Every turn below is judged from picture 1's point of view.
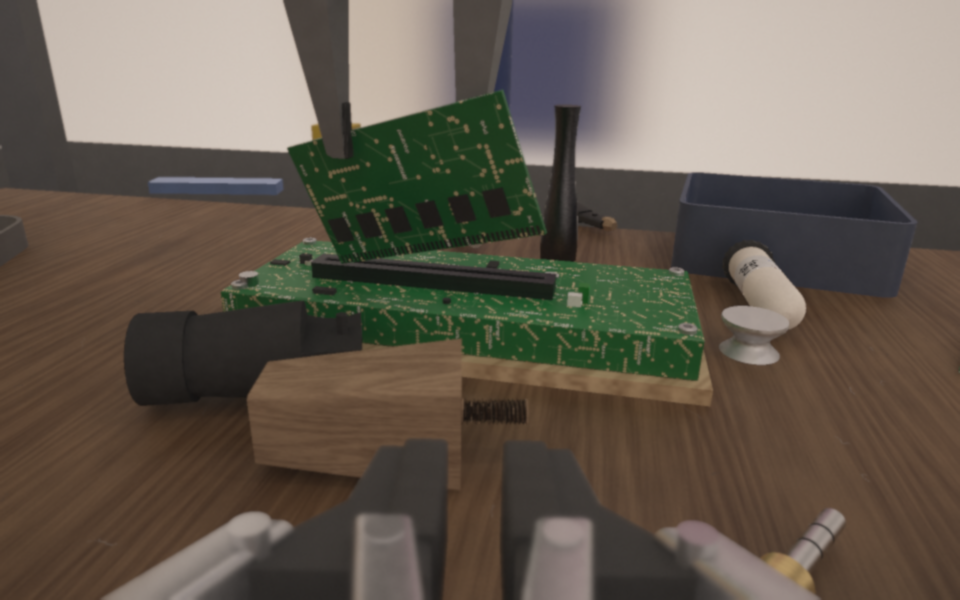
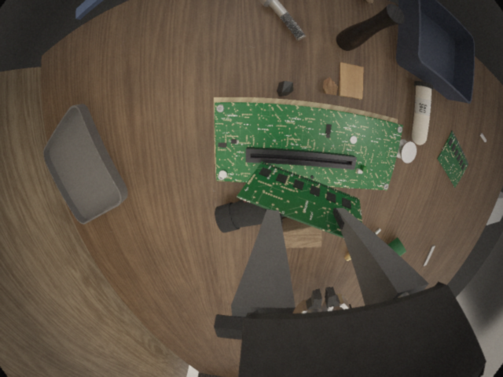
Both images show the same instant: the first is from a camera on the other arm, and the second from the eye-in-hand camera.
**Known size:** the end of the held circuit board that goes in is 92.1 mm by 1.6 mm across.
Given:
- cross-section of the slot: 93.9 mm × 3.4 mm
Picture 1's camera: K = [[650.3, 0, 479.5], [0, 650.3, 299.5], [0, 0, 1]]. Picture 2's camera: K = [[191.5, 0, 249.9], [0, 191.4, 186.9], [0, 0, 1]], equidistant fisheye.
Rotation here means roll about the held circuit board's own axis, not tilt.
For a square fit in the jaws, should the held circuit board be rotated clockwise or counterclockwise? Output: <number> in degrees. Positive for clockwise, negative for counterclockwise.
-9
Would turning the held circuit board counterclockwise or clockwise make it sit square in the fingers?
counterclockwise
